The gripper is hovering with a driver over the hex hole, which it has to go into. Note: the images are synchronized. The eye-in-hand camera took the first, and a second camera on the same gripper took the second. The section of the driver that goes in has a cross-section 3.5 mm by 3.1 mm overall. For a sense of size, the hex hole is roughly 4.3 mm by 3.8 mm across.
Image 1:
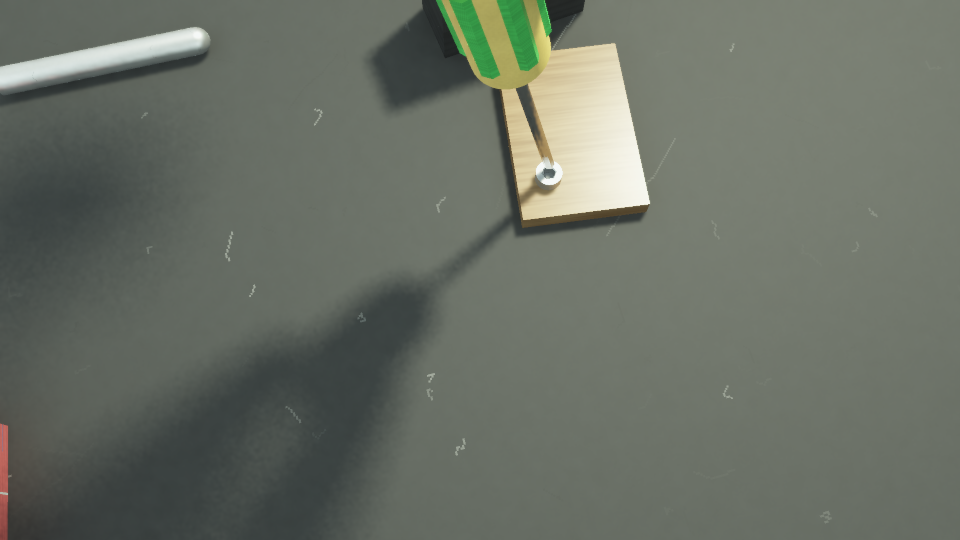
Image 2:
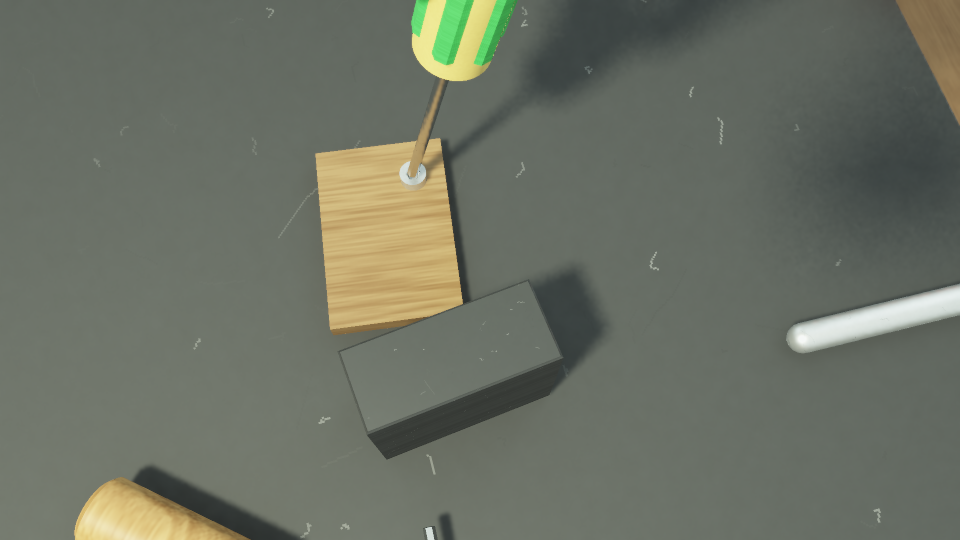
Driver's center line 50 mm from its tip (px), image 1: (523, 90)

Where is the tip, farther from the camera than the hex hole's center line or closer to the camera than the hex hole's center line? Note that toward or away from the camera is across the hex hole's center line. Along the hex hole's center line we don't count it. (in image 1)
Farther

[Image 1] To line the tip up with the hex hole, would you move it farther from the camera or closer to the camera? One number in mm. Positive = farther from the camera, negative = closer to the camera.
-1.4

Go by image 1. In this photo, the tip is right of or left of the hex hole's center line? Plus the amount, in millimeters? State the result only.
Left, 0.4 mm
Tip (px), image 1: (549, 164)

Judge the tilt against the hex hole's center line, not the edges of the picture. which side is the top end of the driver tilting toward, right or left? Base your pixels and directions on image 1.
left

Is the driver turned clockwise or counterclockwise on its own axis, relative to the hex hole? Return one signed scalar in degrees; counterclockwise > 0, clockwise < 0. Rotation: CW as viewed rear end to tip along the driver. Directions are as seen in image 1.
-7.8

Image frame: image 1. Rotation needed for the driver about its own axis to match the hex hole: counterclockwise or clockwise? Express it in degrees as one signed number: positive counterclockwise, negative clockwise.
7.8
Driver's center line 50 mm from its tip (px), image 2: (439, 88)
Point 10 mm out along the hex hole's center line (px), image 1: (551, 158)
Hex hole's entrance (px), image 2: (412, 172)
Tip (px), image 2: (412, 173)
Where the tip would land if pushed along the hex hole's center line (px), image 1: (548, 168)
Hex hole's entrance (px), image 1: (549, 172)
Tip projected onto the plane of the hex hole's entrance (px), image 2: (413, 176)
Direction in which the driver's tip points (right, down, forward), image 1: [0.21, 0.29, 0.93]

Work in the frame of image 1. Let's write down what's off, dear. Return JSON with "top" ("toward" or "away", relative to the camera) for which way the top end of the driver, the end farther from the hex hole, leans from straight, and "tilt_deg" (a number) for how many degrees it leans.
{"top": "toward", "tilt_deg": 4.0}

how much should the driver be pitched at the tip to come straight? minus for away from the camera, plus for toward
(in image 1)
+4.0°
